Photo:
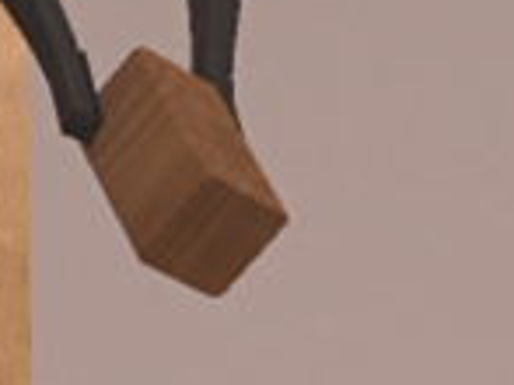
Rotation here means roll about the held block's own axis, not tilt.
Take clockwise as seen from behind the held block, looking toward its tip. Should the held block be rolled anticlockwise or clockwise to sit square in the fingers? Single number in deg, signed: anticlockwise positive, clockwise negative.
-18

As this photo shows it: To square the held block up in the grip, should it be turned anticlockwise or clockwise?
Anticlockwise

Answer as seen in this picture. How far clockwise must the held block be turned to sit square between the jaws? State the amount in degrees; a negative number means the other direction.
-18

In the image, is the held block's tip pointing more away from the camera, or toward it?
Toward

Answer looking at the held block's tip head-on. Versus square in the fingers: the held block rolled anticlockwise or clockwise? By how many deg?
Clockwise, 18°
